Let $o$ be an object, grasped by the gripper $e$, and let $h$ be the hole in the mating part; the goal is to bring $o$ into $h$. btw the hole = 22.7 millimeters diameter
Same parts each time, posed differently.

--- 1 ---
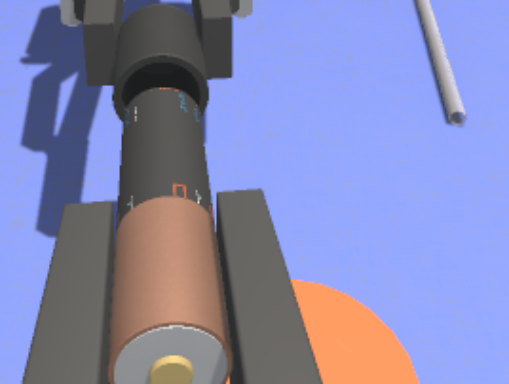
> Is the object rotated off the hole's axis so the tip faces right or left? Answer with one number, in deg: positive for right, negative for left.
0.0

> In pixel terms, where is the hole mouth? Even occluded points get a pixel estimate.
[161, 97]

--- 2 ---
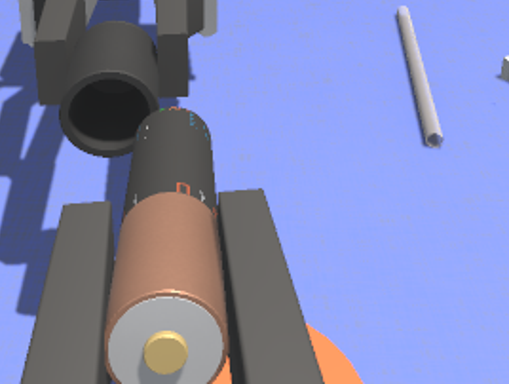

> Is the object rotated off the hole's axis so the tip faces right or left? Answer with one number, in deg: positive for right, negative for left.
3.3

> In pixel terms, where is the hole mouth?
[109, 115]

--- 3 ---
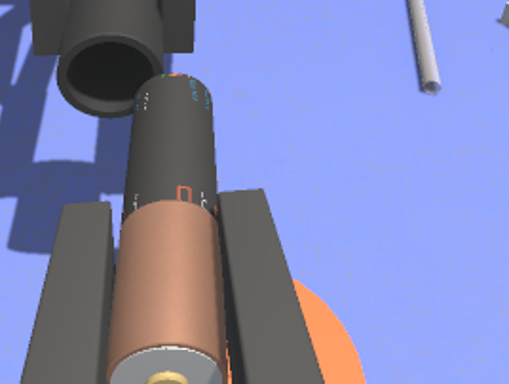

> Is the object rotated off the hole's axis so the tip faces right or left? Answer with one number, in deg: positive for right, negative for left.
3.0

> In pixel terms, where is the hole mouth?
[110, 78]

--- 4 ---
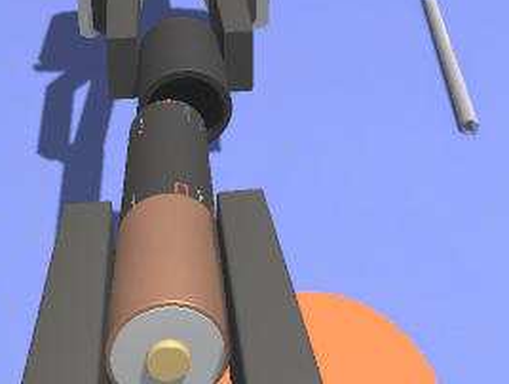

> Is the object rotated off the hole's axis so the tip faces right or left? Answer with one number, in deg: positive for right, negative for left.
1.3

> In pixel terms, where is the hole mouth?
[185, 111]

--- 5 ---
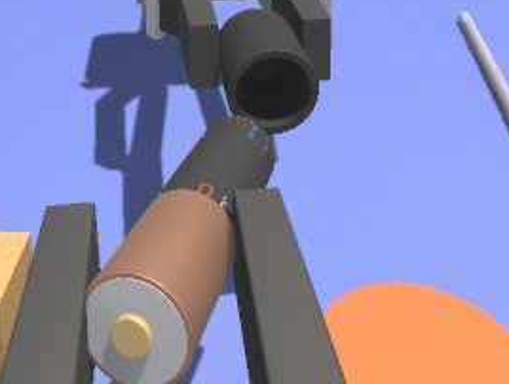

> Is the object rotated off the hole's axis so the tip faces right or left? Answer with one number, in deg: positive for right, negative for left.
18.8

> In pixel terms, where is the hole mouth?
[273, 93]

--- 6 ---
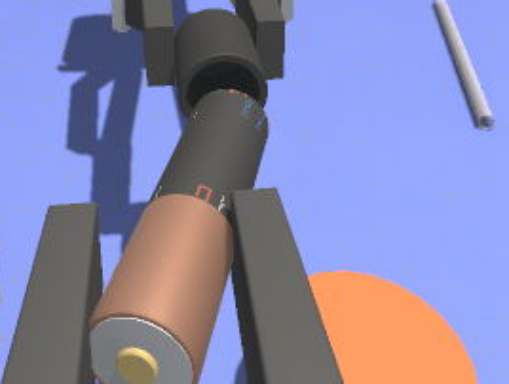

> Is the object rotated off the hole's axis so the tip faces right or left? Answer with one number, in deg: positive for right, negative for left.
19.8

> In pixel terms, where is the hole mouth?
[223, 94]

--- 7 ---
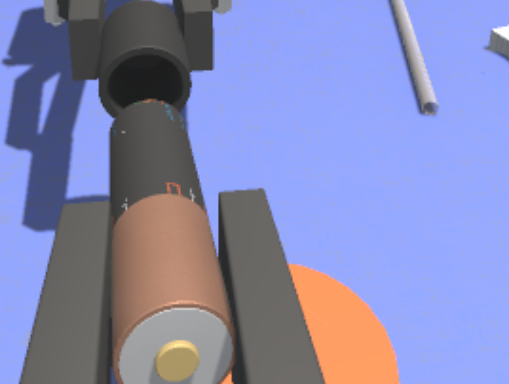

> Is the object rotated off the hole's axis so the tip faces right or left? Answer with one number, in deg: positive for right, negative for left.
-1.9

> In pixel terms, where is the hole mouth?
[145, 88]

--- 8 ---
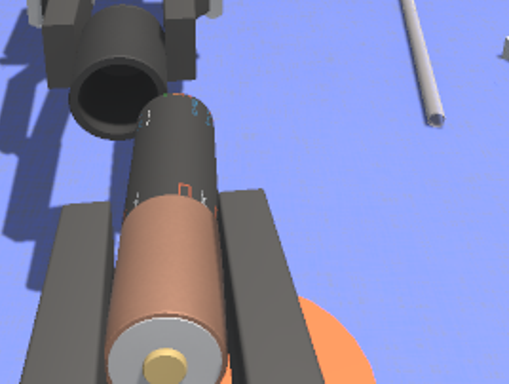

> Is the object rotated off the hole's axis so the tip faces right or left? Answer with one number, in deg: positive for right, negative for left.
3.8

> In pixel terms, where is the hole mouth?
[118, 99]
